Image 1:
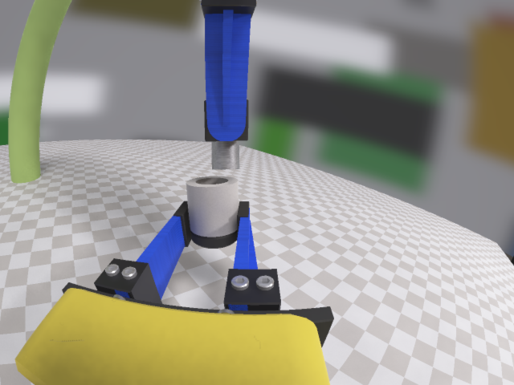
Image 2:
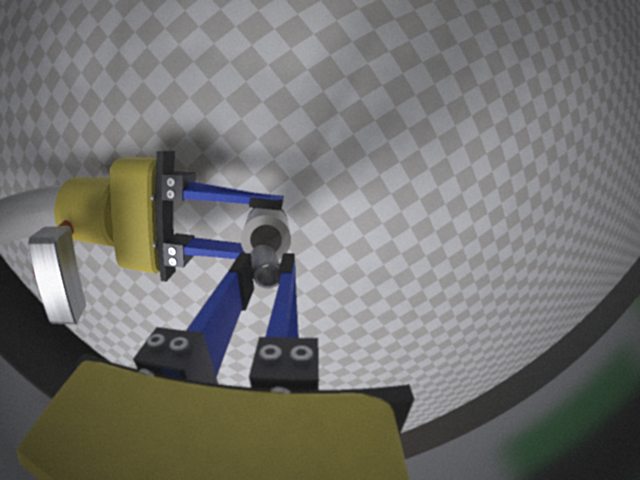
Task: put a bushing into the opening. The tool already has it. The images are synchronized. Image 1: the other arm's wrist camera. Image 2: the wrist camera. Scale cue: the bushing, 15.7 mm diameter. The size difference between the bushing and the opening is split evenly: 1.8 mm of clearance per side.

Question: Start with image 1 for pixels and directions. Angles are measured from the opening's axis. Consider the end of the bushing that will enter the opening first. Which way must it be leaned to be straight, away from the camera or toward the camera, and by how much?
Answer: Away from the camera, 9.2°
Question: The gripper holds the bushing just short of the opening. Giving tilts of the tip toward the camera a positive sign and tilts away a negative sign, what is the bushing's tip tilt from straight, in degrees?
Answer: +9.2°
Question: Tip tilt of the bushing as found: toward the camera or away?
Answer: As found, the tip is tilted 9.2° toward the camera.
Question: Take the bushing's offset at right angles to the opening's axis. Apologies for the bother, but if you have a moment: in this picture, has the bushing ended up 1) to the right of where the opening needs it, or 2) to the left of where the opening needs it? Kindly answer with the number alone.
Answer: 1
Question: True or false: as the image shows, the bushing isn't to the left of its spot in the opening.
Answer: True
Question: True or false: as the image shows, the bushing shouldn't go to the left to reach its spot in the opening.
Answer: False
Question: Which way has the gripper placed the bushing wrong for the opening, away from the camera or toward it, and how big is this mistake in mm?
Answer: Toward the camera, 2.7 mm.
